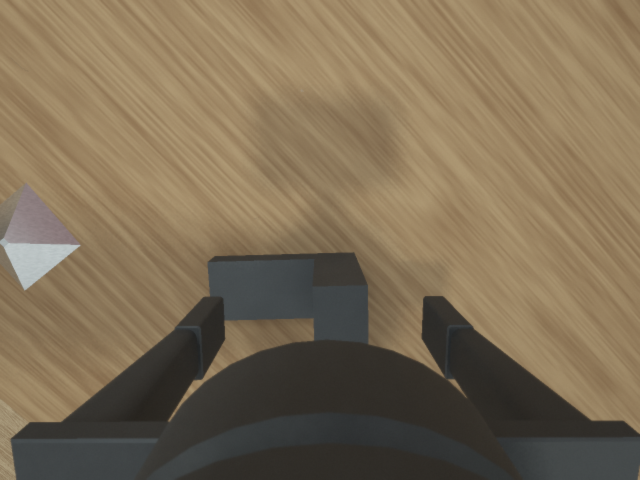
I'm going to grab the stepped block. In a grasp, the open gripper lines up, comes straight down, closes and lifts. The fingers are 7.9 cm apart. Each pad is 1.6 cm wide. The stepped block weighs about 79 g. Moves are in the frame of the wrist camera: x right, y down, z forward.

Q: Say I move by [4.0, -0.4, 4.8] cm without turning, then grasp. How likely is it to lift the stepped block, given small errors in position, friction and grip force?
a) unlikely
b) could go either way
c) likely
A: a
